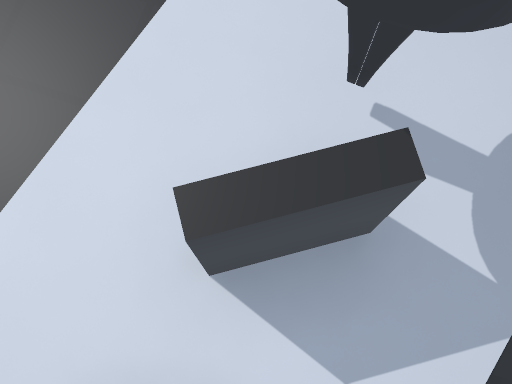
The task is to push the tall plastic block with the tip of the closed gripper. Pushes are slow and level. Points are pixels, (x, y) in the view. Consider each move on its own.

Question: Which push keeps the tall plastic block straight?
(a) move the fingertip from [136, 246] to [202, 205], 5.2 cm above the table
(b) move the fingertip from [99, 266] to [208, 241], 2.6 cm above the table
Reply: (b)

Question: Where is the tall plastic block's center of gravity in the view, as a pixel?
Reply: [290, 214]
